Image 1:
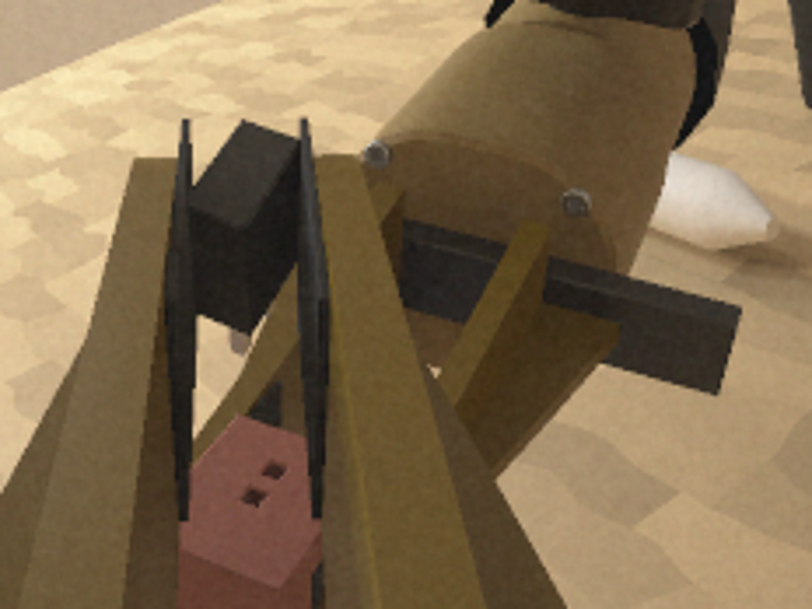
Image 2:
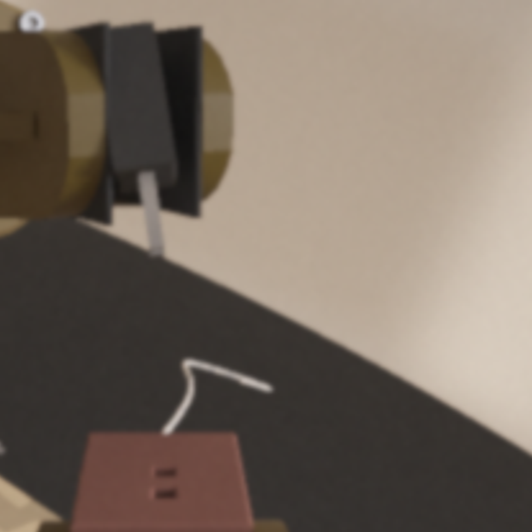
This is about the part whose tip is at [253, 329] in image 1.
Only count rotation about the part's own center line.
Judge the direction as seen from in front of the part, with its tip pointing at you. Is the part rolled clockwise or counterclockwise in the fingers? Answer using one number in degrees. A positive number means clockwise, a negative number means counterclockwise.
-28.4
